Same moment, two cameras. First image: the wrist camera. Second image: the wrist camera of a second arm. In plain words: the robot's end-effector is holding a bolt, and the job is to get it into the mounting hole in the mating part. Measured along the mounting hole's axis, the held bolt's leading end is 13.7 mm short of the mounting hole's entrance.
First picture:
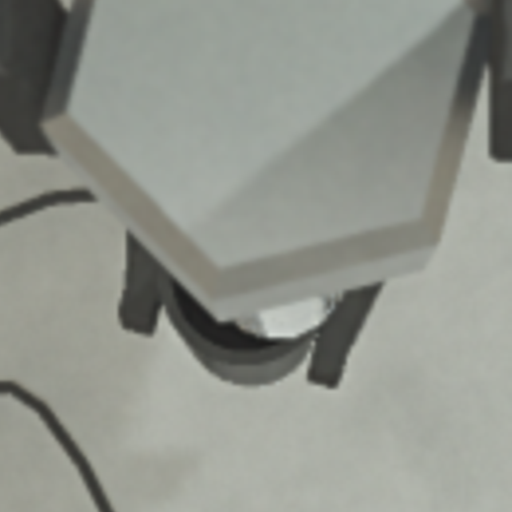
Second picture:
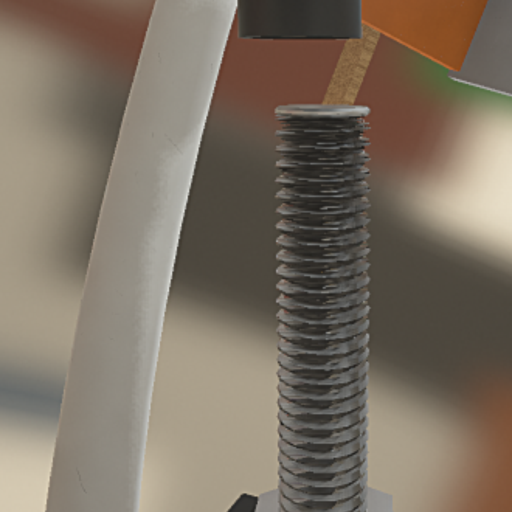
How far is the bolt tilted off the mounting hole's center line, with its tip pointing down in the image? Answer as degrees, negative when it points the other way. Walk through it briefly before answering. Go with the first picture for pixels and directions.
Tip at (276, 266)
50 mm back along its center line: (275, 201)
If it were straight, that would be at (276, 213)
The difference has a component of 12.2 px up in the image
At about 9.51 px/mm, that's 12.2 / 9.51 = 1.3 mm
Its back end leans asin(1.3 / 50) = 1° that way, so its tip points down in the image
Final answer: 1
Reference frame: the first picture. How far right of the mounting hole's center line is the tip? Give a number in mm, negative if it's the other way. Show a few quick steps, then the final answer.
Tip at (276, 266), mounting hole at (243, 279)
Gap along the axis ≈ 13.7 mm
Pushed straight in, it lands at (275, 277)
Its miss has a component of 32.4 px right
Scale that way ≈ 6.95 px/mm
Offset = 32.4 / 6.95 = 4.7 mm
Final answer: 4.7
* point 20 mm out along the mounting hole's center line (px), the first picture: (240, 262)
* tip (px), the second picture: (322, 106)
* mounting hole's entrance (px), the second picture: (300, 38)
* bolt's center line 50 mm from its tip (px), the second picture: (323, 341)
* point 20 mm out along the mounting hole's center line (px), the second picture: (302, 136)
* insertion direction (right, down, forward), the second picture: [0.00, -0.99, -0.16]
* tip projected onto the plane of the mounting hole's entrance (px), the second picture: (322, 37)
